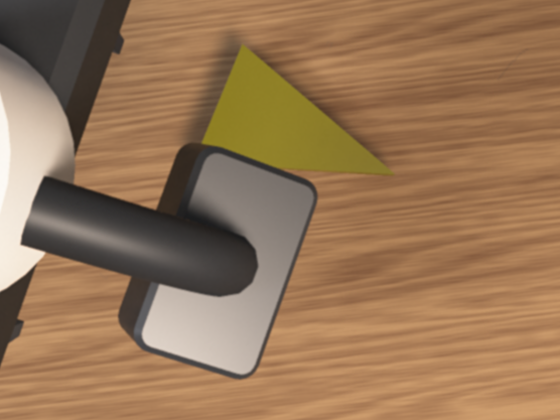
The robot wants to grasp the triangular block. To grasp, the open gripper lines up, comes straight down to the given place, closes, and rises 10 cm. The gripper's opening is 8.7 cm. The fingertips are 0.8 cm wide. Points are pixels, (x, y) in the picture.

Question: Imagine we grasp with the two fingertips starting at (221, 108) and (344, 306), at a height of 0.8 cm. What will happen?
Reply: A finger hits the triangular block on the way in.
